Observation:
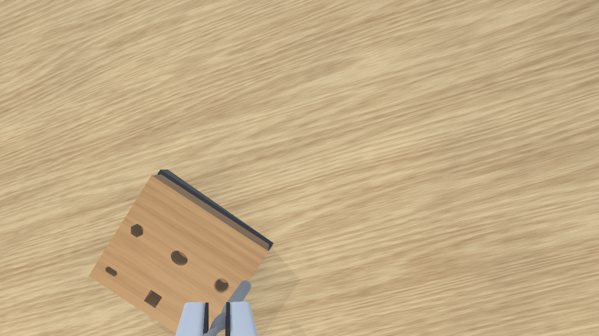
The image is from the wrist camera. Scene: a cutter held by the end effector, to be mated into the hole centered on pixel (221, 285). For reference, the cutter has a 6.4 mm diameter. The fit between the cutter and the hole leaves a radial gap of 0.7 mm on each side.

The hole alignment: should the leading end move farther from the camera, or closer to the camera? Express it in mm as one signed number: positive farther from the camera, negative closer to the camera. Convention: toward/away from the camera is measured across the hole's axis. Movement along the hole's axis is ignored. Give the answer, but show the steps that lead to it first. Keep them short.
Leading end at [245, 285], hole at [221, 285]
Gap along the axis ≈ 8.4 mm
Pushed straight in, it lands at [246, 280]
Its miss has a component of 12.9 px closer to the camera
Scale that way ≈ 1.68 px/mm
Offset = 12.9 / 1.68 = 7.7 mm
Final answer: 7.7
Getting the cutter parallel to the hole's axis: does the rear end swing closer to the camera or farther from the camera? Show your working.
If it were straight, the cutter would be seen about 19° from end-on
It's seen about 24° from end-on
Its rear end leans 24 - 19 = 5° farther from the camera, so its leading end points closer to the camera
Final answer: Closer
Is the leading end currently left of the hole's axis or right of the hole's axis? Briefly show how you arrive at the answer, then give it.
Leading end at [245, 285], hole at [221, 285]
Gap along the axis ≈ 8.4 mm
Pushed straight in, it lands at [246, 280]
Its miss has a component of 22.6 px right
Scale that way ≈ 1.72 px/mm
Offset = 22.6 / 1.72 = 13.1 mm
Final answer: Right
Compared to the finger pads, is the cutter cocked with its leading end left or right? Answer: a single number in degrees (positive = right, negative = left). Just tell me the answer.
18
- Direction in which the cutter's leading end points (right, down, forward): [0.22, -0.08, 0.97]
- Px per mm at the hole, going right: 1.7
